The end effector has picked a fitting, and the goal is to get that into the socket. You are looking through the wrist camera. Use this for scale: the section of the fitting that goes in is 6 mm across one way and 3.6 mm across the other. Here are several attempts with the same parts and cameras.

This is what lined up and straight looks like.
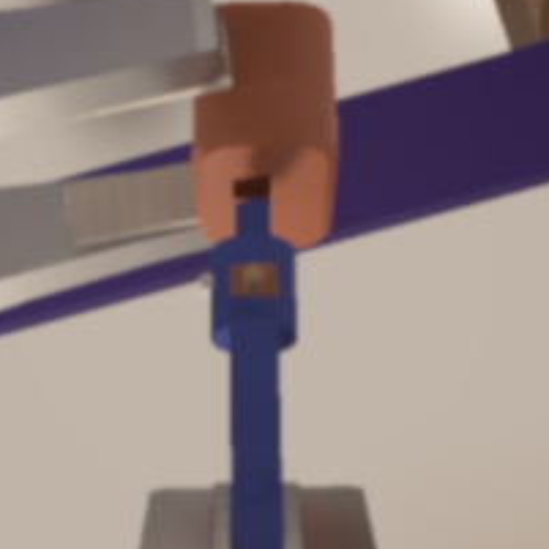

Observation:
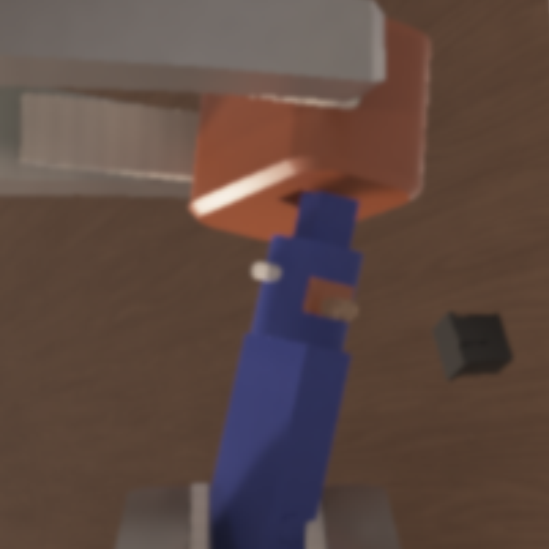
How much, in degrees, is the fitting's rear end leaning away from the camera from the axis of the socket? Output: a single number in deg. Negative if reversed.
+11
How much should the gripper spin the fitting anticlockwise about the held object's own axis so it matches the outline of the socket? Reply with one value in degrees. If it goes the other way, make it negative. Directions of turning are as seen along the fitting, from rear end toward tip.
-3
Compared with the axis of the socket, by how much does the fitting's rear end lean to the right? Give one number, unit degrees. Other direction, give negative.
-8
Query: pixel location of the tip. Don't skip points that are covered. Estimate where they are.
(328, 196)
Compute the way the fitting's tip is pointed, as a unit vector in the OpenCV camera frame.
[0.21, -0.98, 0.05]
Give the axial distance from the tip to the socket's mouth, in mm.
0.7

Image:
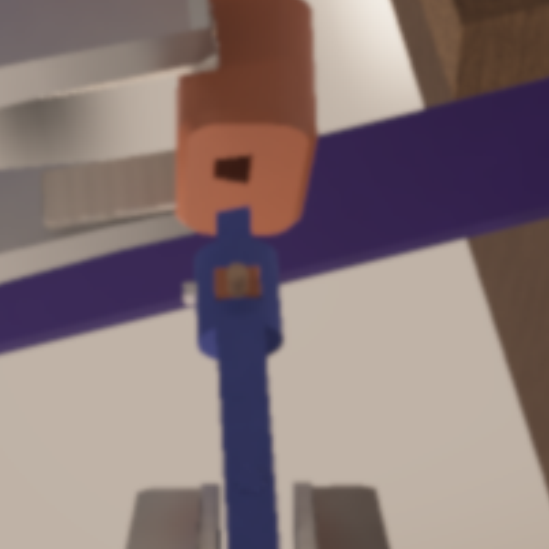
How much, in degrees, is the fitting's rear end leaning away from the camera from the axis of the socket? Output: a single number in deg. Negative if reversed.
-2
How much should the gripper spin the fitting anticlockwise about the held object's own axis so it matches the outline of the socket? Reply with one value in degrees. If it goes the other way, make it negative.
-4
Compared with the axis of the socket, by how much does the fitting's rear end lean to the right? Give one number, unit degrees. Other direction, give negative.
+2
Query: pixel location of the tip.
(233, 219)
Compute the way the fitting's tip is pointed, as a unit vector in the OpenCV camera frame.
[-0.06, -0.89, 0.46]
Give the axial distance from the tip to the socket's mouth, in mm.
6.7

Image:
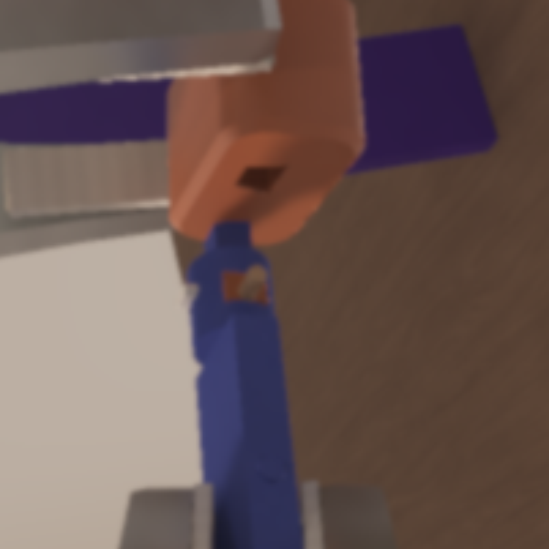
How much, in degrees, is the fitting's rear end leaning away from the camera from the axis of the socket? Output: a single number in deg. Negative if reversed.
-11
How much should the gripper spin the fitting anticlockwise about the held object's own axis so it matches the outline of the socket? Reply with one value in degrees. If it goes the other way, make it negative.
+1
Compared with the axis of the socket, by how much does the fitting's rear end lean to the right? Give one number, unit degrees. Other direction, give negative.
+3
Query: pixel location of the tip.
(225, 234)
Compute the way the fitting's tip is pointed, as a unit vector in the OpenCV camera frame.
[-0.08, -0.83, 0.55]
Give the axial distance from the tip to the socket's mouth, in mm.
0.7

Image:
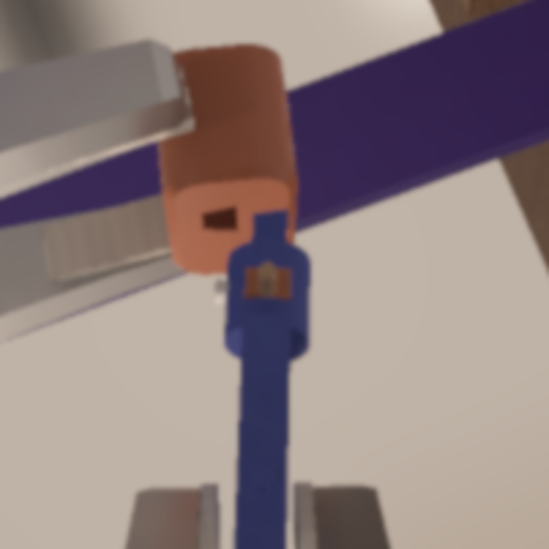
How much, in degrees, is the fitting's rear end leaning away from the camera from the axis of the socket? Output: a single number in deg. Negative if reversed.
-7
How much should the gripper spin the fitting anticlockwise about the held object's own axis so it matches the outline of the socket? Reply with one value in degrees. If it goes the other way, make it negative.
0
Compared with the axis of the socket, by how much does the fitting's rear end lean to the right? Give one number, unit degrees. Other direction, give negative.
-7
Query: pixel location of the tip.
(270, 223)
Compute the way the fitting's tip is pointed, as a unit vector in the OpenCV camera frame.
[0.03, -0.87, 0.48]
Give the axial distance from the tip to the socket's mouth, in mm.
4.4

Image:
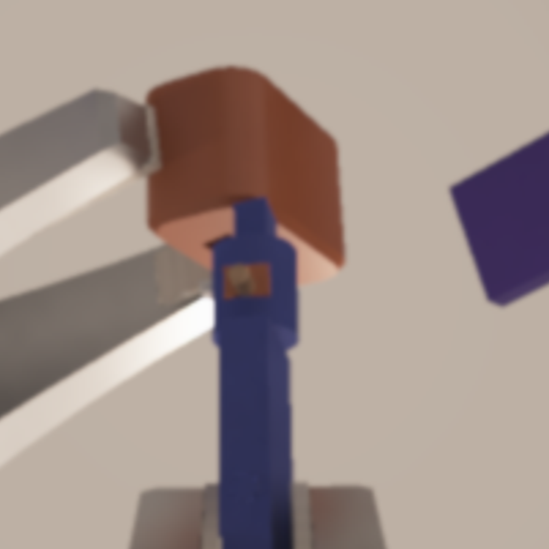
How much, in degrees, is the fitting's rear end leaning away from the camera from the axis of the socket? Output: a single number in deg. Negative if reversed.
-2
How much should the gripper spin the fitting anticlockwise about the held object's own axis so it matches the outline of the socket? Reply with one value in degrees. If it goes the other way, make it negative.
+17
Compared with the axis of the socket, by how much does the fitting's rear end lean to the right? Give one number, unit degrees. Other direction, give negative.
-2
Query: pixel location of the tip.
(253, 209)
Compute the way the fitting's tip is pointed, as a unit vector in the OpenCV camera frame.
[-0.01, -0.92, 0.39]
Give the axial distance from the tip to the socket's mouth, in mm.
0.3

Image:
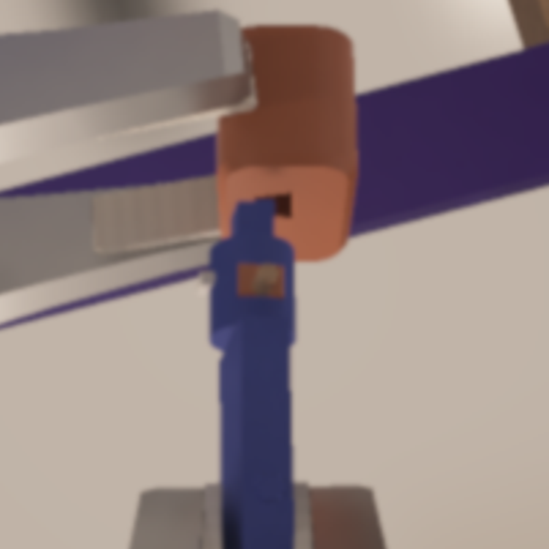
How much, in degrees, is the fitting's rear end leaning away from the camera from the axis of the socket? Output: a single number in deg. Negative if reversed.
0
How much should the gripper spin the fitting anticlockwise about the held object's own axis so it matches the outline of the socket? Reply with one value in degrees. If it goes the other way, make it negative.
+11
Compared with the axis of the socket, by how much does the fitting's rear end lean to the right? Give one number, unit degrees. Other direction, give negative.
+1
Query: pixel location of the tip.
(251, 209)
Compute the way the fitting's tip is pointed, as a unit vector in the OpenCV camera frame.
[-0.01, -0.92, 0.39]
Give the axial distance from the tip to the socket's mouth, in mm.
2.9

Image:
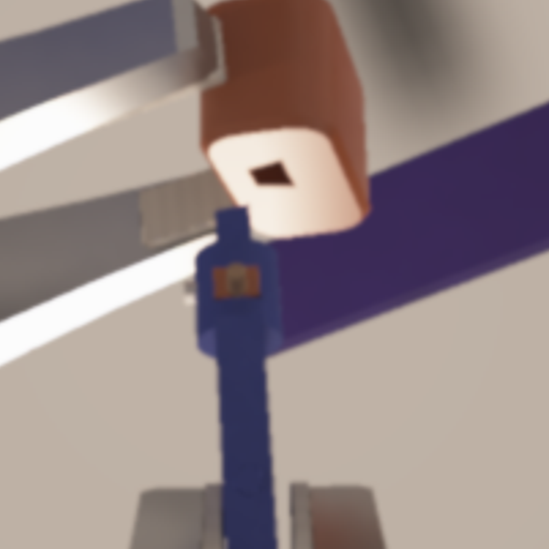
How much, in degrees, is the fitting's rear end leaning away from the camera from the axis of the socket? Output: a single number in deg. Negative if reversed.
-4
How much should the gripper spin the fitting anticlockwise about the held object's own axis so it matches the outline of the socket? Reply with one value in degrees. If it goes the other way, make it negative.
+14
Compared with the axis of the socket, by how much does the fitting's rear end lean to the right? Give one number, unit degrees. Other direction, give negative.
+3
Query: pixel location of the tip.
(232, 217)
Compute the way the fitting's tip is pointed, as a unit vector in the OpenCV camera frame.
[-0.06, -0.89, 0.45]
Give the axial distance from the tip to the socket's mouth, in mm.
5.7
